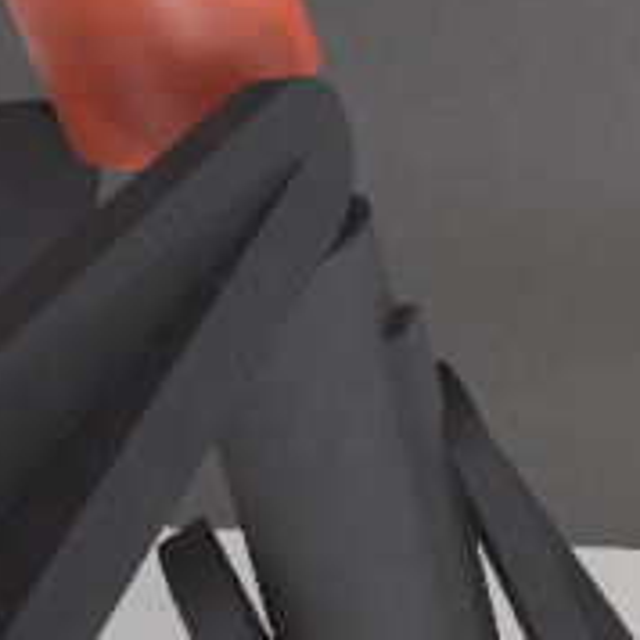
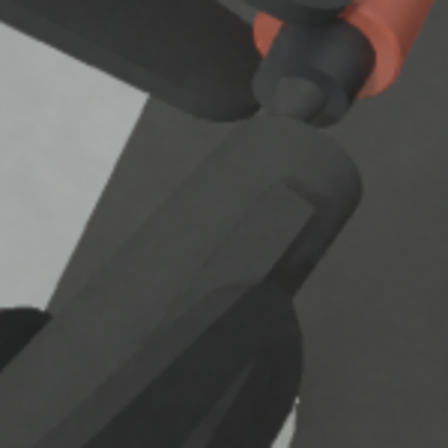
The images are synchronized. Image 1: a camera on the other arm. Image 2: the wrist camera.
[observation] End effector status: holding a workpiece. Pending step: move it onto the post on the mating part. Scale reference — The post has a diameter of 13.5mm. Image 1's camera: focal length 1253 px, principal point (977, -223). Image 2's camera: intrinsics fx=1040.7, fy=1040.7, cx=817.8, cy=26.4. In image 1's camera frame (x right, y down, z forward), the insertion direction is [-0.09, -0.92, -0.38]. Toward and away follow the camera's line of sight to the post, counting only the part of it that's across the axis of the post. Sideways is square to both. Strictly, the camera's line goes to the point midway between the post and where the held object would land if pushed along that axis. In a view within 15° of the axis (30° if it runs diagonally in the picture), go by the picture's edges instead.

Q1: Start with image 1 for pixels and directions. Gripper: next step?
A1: Tilt the workpiece's rear end 5 deg right and 7 deg away from the camera, pivoting on its leading end. Move the workpiece 1.2 mm left and 4.3 mm toward the camera. Then guide it straight on.
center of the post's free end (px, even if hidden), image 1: (257, 238)
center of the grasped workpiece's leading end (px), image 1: (271, 236)
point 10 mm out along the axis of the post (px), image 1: (288, 317)
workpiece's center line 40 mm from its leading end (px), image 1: (359, 565)
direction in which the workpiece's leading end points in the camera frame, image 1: [-0.11, -0.97, -0.23]
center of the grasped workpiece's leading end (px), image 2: (294, 171)
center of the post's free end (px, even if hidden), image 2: (281, 129)
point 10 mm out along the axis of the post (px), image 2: (247, 186)
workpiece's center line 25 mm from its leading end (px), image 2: (173, 319)
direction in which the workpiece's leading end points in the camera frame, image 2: [0.10, -0.52, 0.85]
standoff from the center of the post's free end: 3.4 mm
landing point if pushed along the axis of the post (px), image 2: (304, 152)
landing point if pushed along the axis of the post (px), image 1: (261, 209)
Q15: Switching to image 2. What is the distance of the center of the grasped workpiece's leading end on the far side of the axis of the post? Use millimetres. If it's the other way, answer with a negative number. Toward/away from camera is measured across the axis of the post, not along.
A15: 2.3
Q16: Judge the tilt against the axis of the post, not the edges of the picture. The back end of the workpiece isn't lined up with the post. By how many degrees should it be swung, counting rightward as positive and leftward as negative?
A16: +9°
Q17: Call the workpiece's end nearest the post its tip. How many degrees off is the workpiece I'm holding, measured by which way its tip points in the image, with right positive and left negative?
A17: 9°
